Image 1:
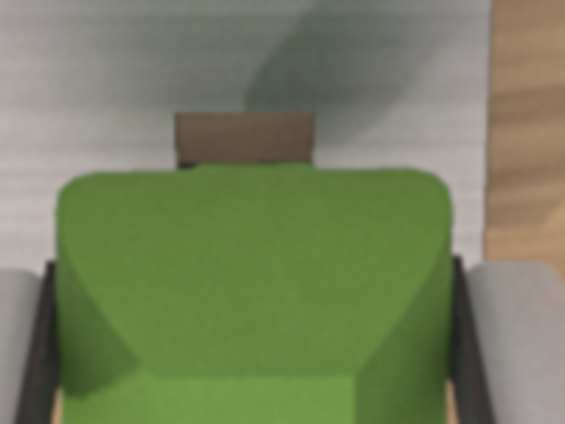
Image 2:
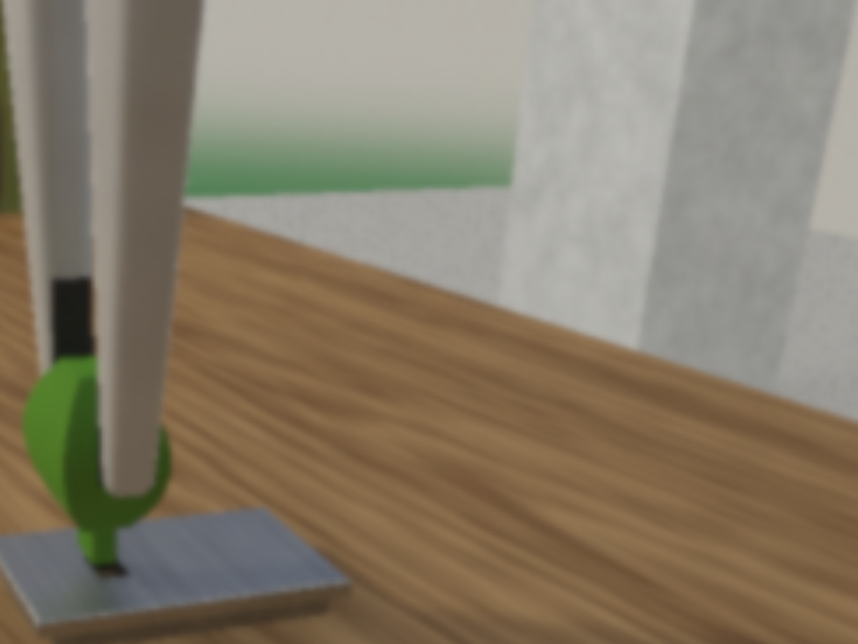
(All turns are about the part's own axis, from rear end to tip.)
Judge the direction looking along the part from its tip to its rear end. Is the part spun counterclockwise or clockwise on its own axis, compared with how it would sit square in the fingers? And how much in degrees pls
0°
